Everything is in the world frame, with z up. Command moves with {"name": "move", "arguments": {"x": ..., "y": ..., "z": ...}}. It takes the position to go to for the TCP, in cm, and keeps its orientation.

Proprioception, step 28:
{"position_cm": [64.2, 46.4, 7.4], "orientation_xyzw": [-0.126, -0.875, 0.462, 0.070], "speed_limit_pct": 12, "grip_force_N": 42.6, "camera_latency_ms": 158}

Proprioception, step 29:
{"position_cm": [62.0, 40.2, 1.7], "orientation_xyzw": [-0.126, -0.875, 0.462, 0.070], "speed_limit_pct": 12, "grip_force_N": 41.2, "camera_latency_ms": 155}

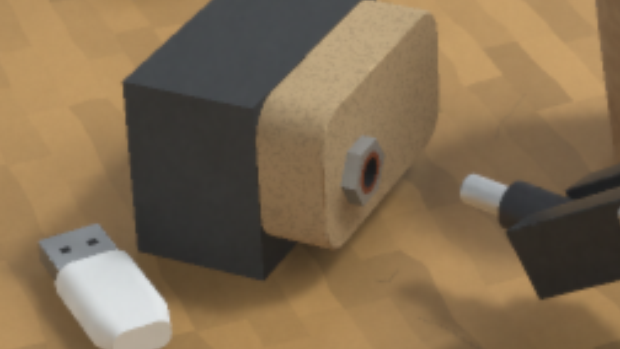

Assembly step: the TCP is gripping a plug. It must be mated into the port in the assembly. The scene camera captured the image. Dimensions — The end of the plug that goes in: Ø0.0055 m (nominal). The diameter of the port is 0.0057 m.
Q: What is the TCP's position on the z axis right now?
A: 1.7
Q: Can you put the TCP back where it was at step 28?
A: {"name": "move", "arguments": {"x": 64.2, "y": 46.4, "z": 7.4}}
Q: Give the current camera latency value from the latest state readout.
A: 155 ms
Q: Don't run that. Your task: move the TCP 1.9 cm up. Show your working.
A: Now at [62.0, 40.2, 1.7]
Move by [0.0, 0.0, 1.9]
x: 62.0 + 0.0 = 62.0
y: 40.2 + 0.0 = 40.2
z: 1.7 + 1.9 = 3.6
=> {"name": "move", "arguments": {"x": 62.0, "y": 40.2, "z": 3.6}}
